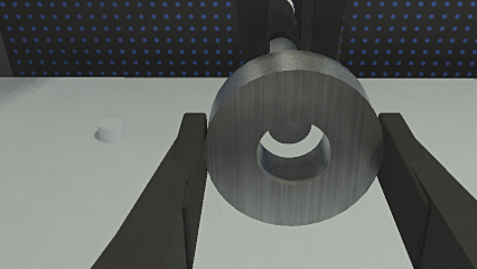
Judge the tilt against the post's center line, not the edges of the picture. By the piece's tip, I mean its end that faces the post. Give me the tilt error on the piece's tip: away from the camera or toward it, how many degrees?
Away from the camera, 5°

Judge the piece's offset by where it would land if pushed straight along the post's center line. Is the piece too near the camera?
Yes

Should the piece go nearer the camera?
No

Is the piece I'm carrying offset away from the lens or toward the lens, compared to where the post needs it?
It's offset toward the lens.
